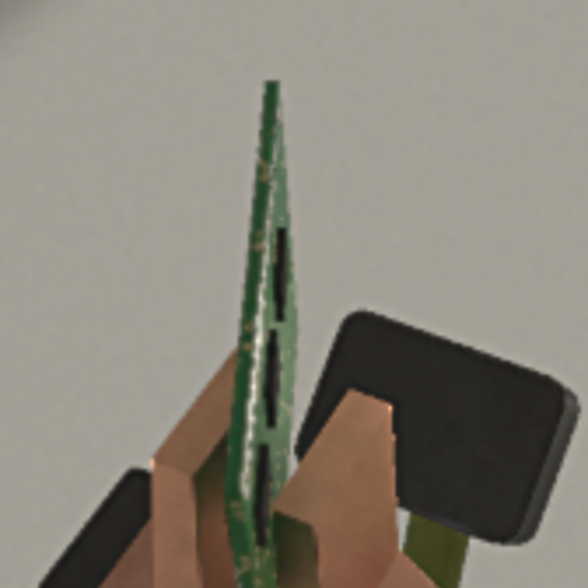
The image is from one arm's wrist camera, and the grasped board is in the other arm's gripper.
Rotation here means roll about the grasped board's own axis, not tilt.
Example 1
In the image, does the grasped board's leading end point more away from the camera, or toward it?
toward
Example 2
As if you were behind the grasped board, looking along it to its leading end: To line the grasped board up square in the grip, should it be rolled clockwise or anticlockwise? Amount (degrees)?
anticlockwise, 24°
